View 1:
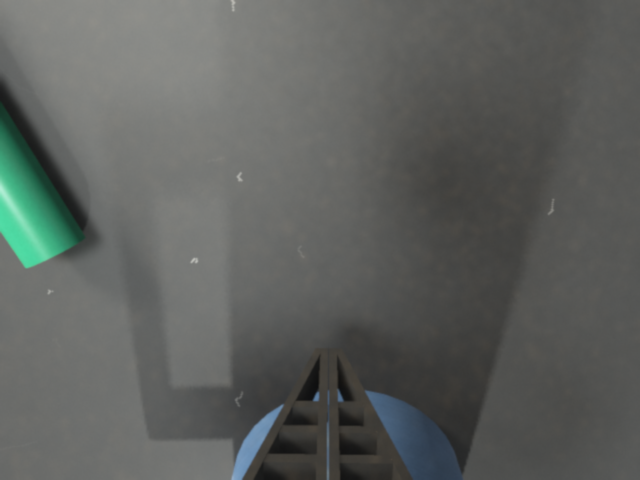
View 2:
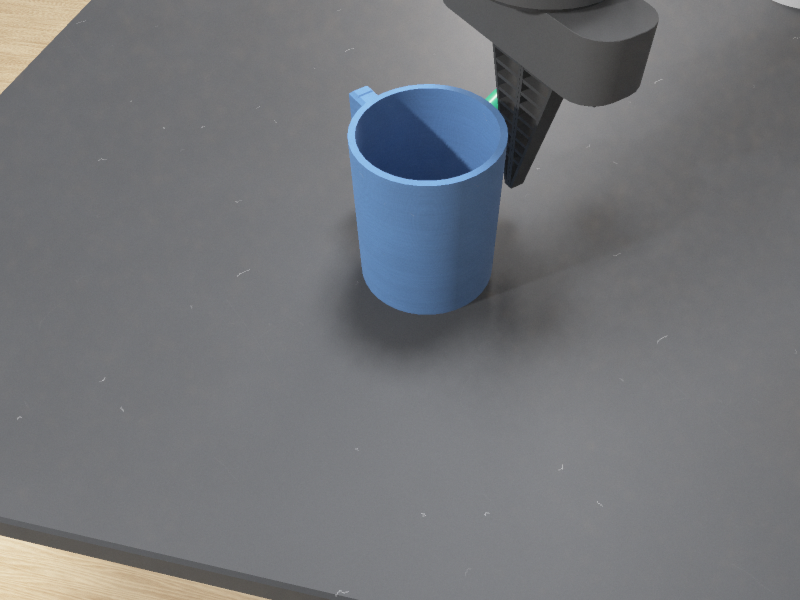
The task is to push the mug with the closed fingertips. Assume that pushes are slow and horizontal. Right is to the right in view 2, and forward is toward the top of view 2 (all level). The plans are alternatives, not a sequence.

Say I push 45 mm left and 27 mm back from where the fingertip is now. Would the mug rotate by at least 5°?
No

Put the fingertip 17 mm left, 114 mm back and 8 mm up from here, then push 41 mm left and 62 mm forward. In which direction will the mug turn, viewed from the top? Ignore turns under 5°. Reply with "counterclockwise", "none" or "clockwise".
clockwise

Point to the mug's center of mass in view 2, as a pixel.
(420, 205)

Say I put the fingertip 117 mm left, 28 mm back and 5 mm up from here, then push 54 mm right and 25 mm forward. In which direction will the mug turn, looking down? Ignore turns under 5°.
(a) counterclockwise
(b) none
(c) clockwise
c

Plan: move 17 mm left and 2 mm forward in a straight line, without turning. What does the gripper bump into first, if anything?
Nothing

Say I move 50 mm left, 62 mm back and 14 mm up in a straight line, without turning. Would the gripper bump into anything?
Yes.

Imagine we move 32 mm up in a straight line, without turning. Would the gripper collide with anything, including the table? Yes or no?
No

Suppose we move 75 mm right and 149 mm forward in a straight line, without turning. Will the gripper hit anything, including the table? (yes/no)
no
